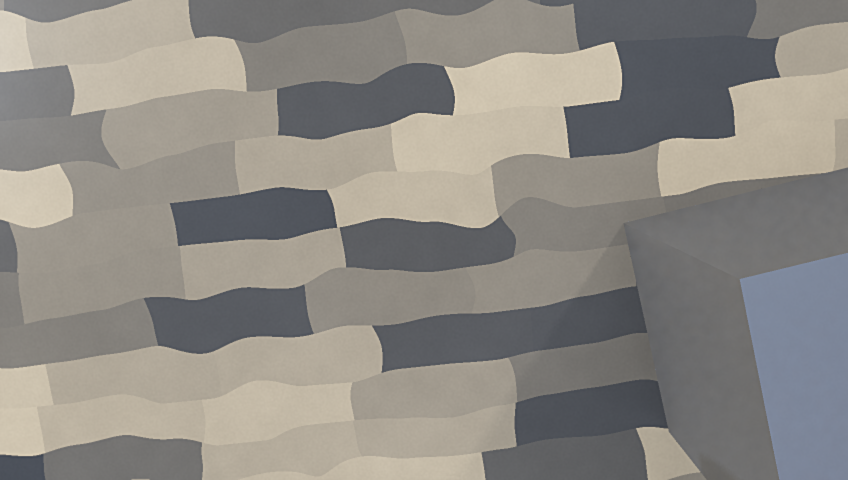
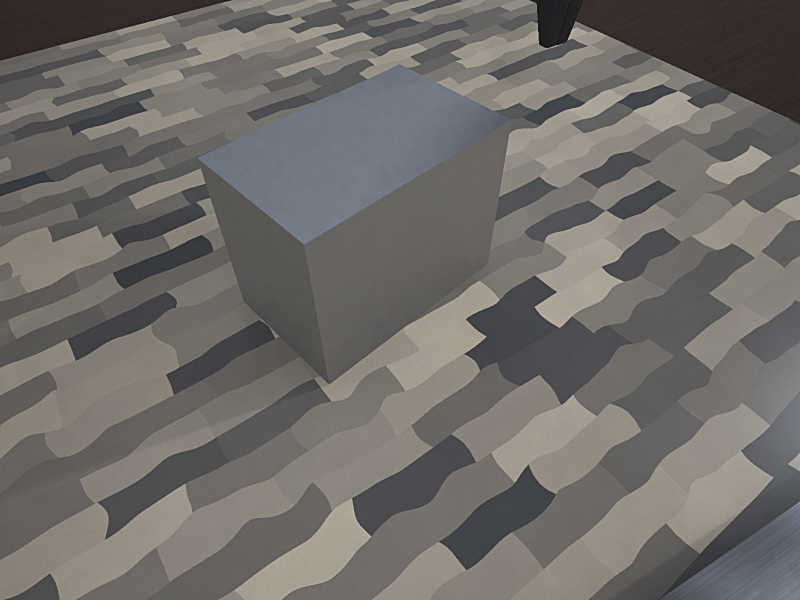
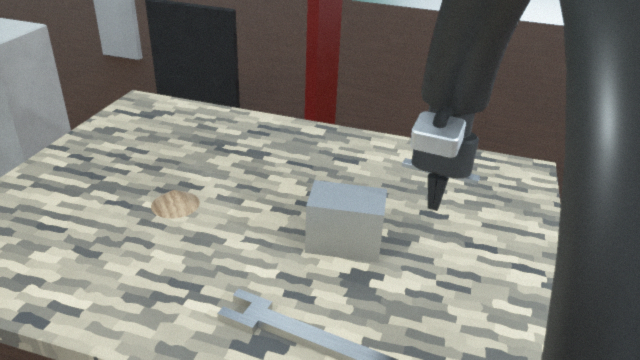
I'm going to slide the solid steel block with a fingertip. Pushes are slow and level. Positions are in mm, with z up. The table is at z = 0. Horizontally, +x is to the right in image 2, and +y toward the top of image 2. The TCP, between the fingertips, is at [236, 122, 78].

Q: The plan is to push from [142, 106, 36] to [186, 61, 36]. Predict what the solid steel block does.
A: It slides, and turns clockwise by about 45° (seen from above).
